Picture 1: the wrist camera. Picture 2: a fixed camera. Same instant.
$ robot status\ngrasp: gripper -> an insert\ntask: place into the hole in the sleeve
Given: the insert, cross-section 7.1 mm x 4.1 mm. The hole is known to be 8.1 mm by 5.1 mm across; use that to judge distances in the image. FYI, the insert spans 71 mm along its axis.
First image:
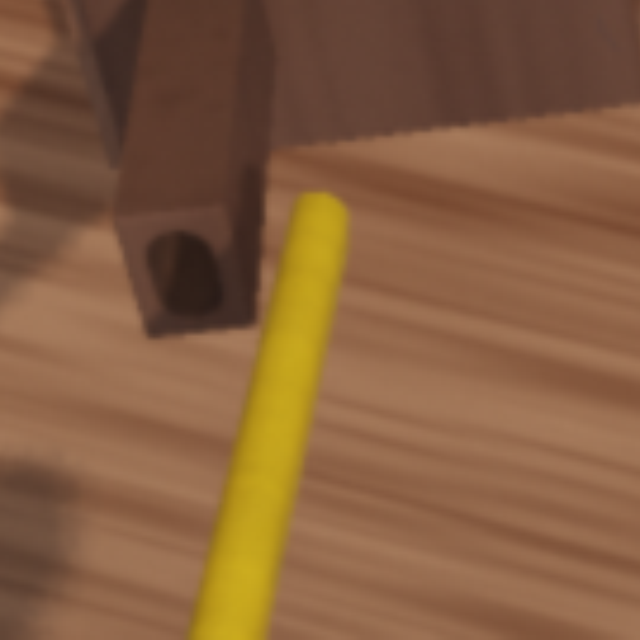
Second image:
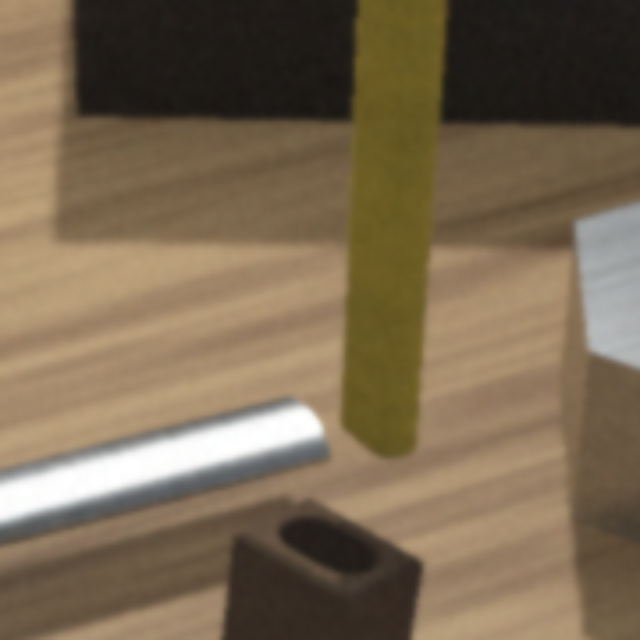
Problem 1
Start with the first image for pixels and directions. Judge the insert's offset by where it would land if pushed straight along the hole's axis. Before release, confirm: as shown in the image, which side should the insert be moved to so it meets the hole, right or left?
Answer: Left
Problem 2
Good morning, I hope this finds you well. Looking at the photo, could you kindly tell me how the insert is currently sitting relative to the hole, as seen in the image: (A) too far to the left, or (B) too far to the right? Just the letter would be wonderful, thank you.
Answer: B
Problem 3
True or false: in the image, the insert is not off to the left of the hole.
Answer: True
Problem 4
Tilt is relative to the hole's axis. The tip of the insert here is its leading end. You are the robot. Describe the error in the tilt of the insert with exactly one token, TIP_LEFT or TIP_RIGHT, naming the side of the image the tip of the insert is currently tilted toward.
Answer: TIP_RIGHT
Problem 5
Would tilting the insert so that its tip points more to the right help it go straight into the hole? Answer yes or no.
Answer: no
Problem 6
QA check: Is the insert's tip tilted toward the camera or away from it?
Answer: The tip is tilted 2° toward the camera.
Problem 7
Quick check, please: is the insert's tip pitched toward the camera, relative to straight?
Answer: Yes
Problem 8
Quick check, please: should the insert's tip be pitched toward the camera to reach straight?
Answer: No
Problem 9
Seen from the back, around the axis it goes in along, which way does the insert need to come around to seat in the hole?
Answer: Counterclockwise
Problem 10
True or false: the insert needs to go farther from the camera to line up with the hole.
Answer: True
